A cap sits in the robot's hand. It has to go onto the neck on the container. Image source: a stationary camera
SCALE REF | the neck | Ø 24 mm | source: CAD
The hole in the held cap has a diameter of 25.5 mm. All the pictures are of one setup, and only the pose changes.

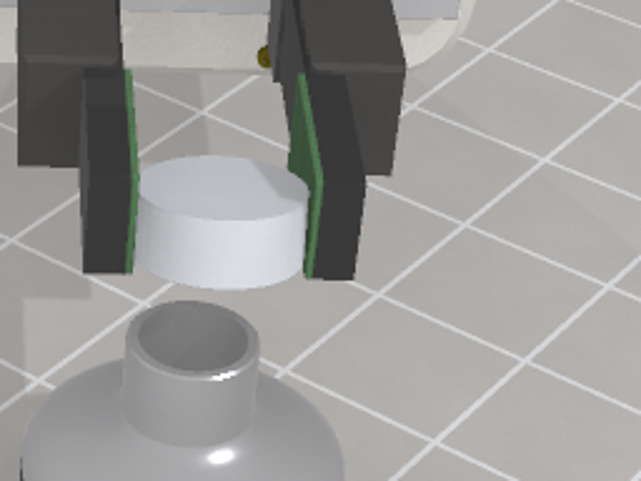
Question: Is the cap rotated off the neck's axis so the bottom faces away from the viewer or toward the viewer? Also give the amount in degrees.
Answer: toward, 10.9 degrees

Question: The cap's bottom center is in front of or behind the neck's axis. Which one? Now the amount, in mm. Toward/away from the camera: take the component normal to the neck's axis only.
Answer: behind, 1.3 mm

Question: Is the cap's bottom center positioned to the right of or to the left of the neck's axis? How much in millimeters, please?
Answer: right, 2.9 mm
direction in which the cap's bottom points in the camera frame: [-0.03, 0.91, 0.41]

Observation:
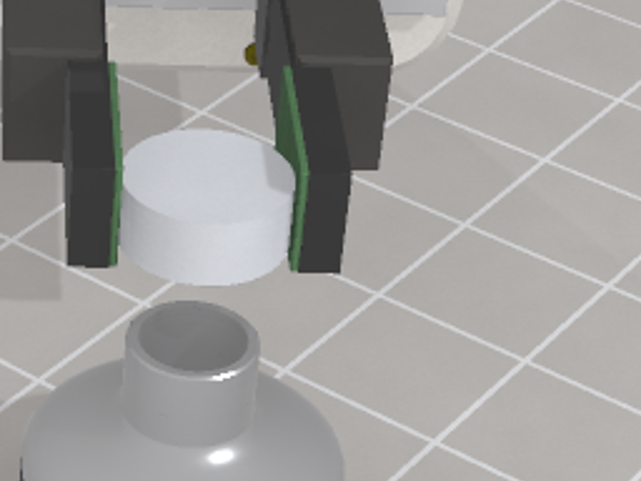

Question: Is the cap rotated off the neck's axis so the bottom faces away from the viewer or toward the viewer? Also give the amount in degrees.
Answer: 0.0 degrees

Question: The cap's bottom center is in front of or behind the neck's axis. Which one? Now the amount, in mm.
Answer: 0.0 mm

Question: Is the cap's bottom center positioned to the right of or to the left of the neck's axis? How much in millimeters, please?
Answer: 0.0 mm
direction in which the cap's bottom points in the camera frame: [-0.04, 0.82, 0.58]

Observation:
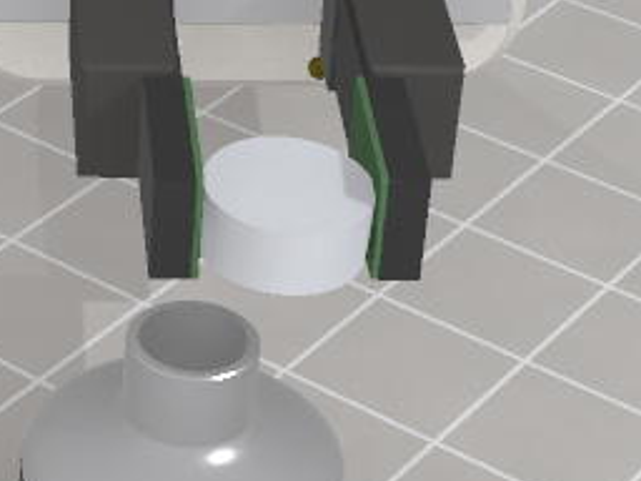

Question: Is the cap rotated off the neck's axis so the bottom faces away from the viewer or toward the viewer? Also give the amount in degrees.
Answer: away, 1.3 degrees

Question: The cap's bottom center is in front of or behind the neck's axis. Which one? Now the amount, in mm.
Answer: behind, 4.0 mm

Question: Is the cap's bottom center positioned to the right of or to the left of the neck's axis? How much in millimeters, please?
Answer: right, 13.4 mm
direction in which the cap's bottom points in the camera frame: [-0.07, 0.80, 0.60]

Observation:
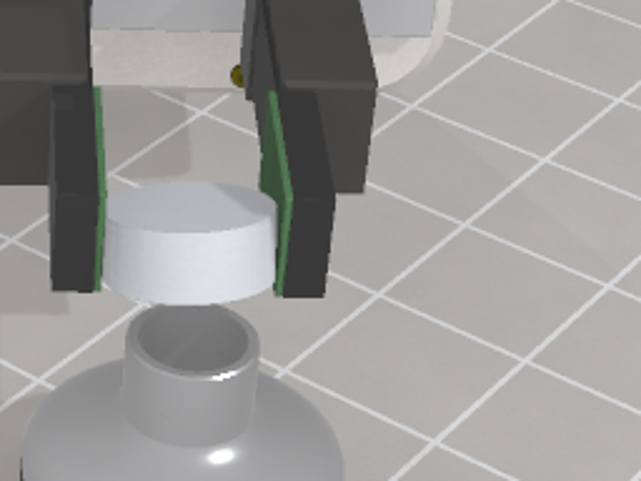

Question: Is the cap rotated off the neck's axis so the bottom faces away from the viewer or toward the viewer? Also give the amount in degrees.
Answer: toward, 15.7 degrees

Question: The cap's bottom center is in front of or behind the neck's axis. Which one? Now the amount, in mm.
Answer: in front, 4.3 mm

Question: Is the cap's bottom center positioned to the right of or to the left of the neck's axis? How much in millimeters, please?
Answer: left, 1.6 mm
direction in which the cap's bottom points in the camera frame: [0.03, 0.94, 0.33]

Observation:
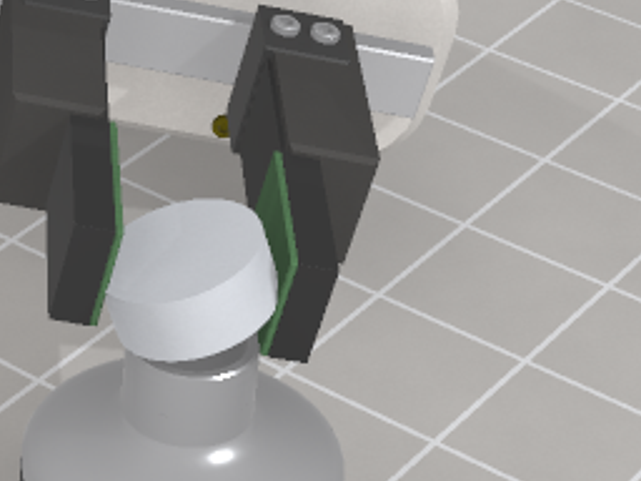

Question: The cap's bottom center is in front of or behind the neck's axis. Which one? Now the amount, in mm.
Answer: in front, 2.1 mm

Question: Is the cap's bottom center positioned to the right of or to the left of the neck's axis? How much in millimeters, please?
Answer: right, 0.4 mm
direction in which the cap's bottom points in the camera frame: [0.30, 0.78, 0.54]

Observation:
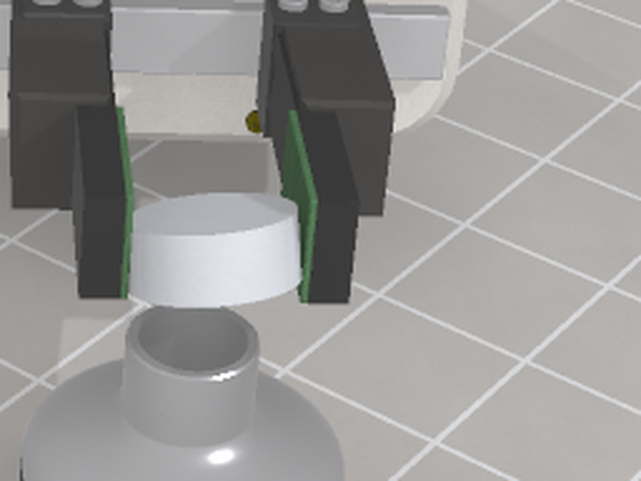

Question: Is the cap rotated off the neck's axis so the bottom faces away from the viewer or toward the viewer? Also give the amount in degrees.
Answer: toward, 19.0 degrees

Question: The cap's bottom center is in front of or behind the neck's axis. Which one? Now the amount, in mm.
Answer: behind, 0.9 mm

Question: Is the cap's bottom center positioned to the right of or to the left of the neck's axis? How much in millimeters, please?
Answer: right, 3.2 mm
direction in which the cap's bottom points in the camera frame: [0.09, 0.96, 0.27]

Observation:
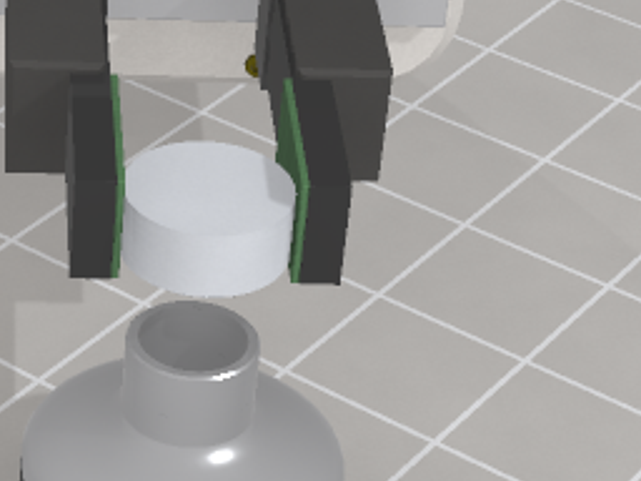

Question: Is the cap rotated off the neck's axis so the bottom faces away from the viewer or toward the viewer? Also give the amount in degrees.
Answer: 0.0 degrees

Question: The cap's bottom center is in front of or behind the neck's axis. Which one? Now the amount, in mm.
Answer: behind, 2.1 mm

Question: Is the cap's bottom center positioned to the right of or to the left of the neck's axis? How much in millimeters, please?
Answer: right, 0.4 mm
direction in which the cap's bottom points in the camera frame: [-0.04, 0.82, 0.58]

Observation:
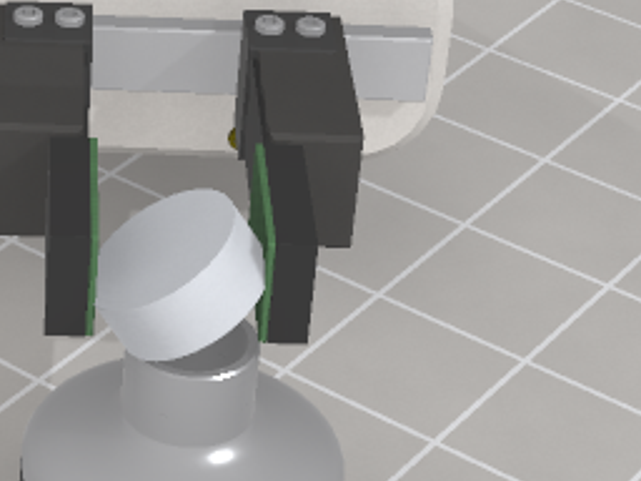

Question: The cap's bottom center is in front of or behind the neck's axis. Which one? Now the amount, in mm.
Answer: in front, 0.2 mm

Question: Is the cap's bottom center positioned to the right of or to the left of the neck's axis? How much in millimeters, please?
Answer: left, 0.1 mm
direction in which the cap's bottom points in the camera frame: [0.53, 0.70, 0.48]
